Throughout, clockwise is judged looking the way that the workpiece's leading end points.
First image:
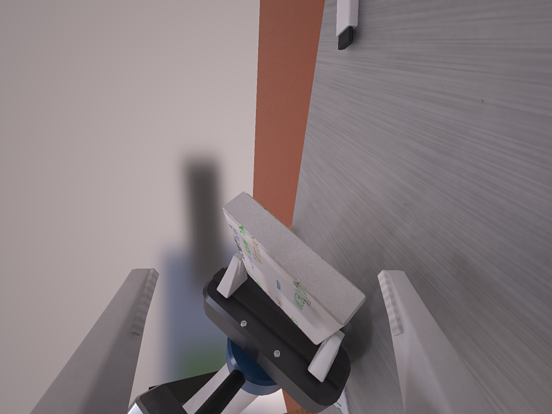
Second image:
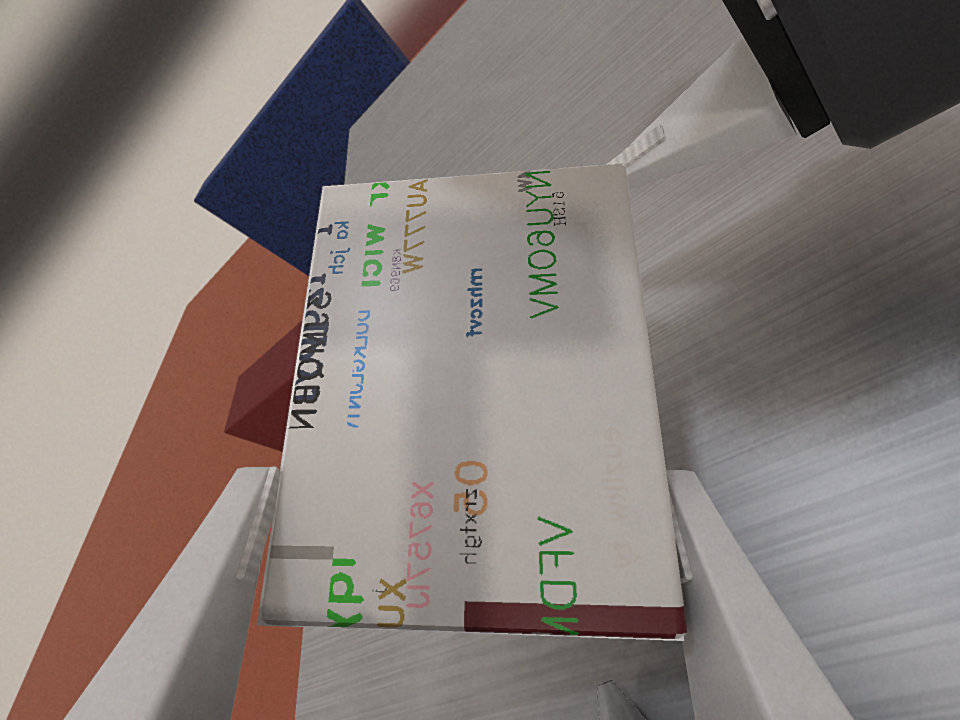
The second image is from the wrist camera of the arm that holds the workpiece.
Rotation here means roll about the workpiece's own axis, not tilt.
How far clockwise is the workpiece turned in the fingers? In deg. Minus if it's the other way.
-8

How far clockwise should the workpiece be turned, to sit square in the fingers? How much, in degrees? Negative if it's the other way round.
8
